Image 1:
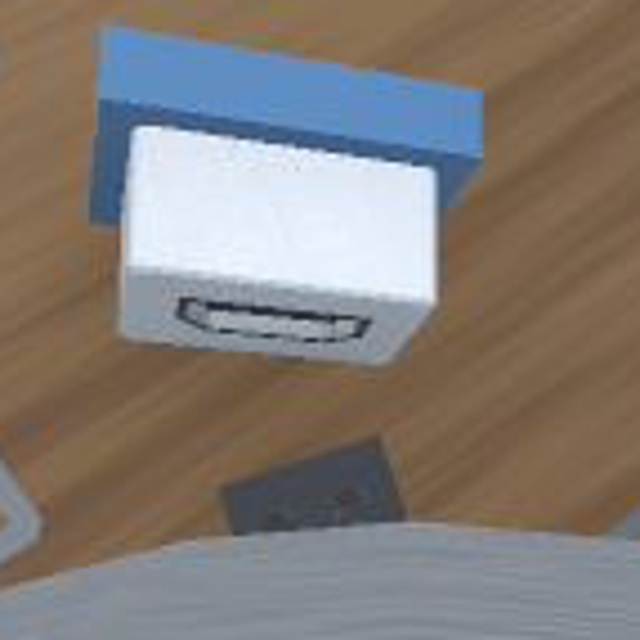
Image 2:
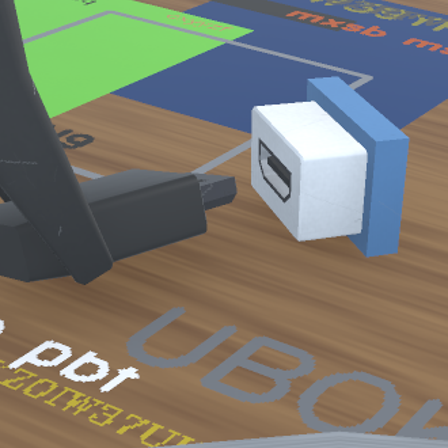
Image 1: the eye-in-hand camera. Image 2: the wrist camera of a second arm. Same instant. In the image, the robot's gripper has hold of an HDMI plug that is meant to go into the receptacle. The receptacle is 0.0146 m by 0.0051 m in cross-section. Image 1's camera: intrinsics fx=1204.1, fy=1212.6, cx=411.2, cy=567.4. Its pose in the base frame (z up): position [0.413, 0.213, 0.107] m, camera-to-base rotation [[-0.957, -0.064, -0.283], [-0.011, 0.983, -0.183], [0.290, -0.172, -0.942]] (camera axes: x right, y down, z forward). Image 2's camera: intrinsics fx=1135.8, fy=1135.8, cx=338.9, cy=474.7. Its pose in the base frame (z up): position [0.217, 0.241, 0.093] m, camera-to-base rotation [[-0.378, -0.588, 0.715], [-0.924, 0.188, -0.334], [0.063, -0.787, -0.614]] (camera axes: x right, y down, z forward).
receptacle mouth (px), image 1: x=272, y=322
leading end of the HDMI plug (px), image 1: x=300, y=464
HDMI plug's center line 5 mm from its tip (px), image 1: x=319, y=521
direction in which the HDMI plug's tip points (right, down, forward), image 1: [-0.32, -0.94, 0.08]
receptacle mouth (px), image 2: x=274, y=172
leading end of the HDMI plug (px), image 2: x=213, y=187
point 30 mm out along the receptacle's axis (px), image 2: x=106, y=191
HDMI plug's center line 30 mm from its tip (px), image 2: x=60, y=231
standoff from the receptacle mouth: 12 mm
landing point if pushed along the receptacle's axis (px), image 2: x=279, y=179
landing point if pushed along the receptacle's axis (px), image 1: x=302, y=326

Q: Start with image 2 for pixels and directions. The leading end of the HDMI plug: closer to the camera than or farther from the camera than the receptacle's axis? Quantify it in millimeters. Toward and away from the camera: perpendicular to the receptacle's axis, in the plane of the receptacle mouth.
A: closer, 2 mm

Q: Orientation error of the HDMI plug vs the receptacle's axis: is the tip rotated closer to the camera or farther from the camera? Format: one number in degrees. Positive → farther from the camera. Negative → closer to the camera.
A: +18

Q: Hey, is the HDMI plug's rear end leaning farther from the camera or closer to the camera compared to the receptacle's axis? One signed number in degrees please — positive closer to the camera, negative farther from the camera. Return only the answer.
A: +18

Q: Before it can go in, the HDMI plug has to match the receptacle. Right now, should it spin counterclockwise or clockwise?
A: clockwise

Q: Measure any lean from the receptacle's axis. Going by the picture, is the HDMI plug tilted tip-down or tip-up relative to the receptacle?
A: tip-up

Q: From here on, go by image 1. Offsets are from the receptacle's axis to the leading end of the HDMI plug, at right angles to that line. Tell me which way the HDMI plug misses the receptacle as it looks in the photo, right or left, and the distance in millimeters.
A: Right, 3 millimeters

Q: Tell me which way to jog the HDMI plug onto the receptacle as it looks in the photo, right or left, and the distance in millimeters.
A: Left, 3 millimeters
